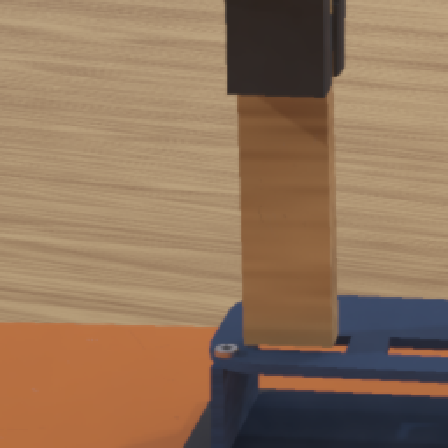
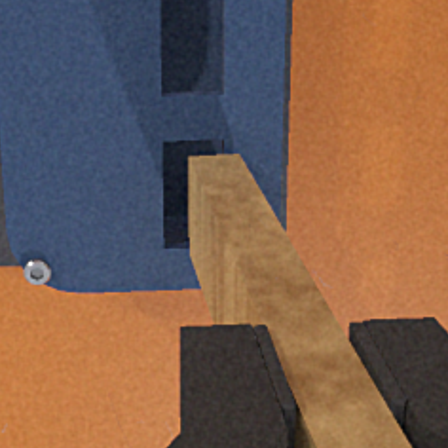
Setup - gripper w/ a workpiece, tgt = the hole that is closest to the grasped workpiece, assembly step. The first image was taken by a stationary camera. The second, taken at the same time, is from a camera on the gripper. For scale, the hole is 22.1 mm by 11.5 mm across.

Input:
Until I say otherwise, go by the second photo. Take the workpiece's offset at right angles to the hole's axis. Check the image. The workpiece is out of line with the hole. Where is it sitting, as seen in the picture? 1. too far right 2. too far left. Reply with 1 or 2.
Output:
1
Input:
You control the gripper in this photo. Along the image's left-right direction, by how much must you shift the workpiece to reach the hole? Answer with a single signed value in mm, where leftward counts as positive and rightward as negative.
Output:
+3 mm
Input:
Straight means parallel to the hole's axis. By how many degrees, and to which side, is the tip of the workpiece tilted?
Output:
2° to the left
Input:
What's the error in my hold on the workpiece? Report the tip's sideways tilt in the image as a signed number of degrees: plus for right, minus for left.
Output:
-2°
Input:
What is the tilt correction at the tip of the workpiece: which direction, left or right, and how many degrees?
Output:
Right, 2°
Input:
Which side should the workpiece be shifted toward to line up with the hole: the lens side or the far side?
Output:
the lens side
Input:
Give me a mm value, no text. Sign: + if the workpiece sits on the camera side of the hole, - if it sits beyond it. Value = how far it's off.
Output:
-2
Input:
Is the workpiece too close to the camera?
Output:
No.
